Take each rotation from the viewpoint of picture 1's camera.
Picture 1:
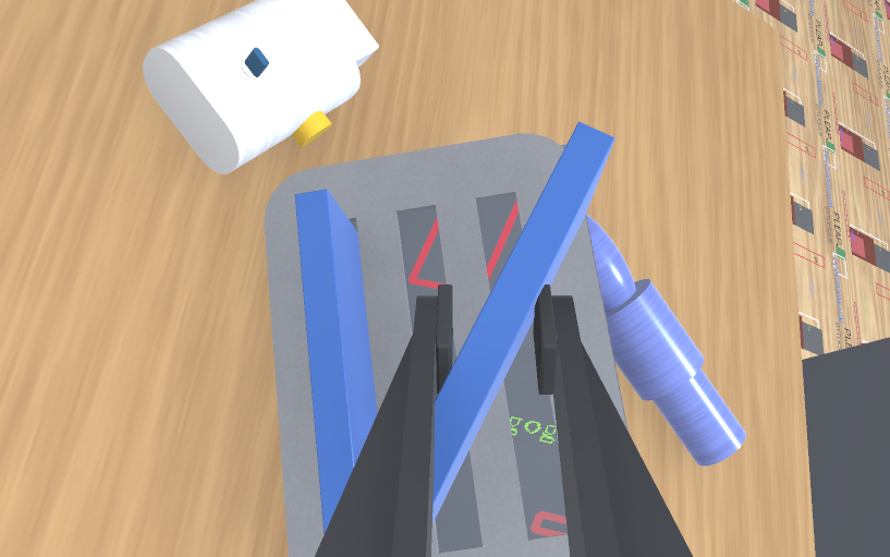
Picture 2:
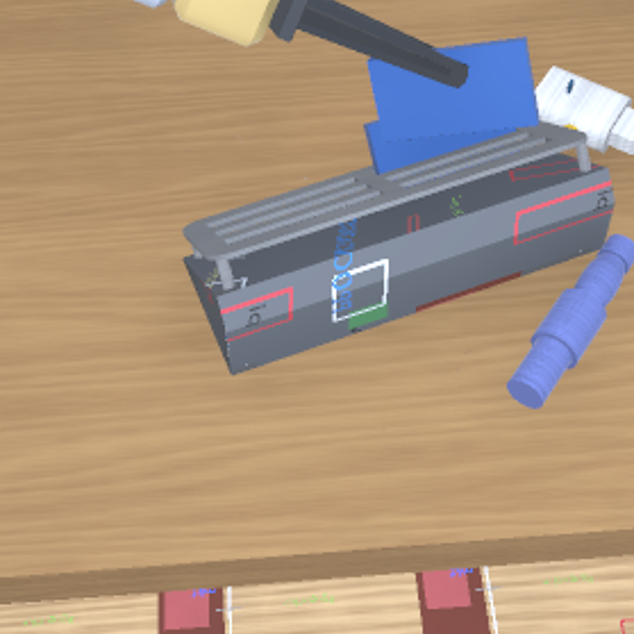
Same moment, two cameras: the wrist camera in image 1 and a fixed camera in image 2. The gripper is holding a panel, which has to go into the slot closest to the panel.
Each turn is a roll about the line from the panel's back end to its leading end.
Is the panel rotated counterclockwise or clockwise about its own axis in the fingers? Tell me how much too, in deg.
clockwise, 27°
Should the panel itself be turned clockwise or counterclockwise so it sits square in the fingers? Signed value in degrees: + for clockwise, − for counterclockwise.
-27
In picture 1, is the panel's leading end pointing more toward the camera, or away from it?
away
